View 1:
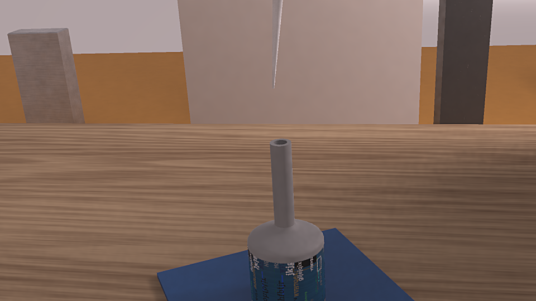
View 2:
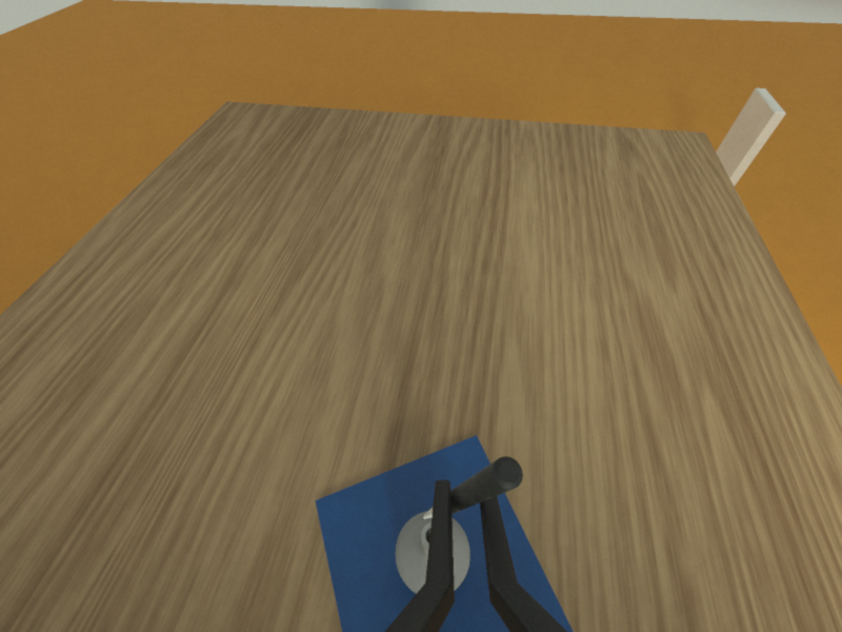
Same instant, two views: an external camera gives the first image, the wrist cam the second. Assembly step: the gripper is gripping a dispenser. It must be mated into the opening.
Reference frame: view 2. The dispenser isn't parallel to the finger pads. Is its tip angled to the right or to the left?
left

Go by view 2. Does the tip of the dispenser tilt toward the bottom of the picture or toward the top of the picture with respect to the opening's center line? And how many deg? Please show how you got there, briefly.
Tip at [424, 517]
50 mm back along its center line: [446, 505]
If it were straight, that would be at [423, 488]
The difference has a component of 16.2 px toward the bottom of the picture
At about 3.13 px/mm, that's 16.2 / 3.13 = 5.2 mm
Its back end leans asin(5.2 / 50) = 6° that way, so its tip points toward the top of the picture
Final answer: up, 6 degrees

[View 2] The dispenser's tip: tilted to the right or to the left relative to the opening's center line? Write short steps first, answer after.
Tip at [424, 517]
50 mm back along its center line: [446, 505]
If it were straight, that would be at [423, 488]
The difference has a component of 23.4 px to the right
At about 2.9 px/mm, that's 23.4 / 2.9 = 8.1 mm
Its back end leans asin(8.1 / 50) = 9° that way, so its tip points to the left
Final answer: left

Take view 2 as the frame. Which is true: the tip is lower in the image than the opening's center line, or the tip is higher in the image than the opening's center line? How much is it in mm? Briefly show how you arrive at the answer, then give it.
Tip at [424, 517], opening at [433, 535]
Gap along the axis ≈ 34.4 mm
Pushed straight in, it lands at [425, 530]
Its miss has a component of 5.7 px toward the top of the picture
Scale that way ≈ 2.19 px/mm
Offset = 5.7 / 2.19 = 2.6 mm
Final answer: higher, 2.6 mm

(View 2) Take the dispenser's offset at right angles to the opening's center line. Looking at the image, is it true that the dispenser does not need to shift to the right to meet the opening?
No

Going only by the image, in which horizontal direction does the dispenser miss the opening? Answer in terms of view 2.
Leftward
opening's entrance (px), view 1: [280, 142]
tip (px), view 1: [273, 88]
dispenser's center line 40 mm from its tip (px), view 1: [276, 16]
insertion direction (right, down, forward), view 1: [0.06, 0.93, 0.37]
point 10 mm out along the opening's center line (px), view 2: [433, 532]
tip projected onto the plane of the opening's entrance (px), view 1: [276, 145]
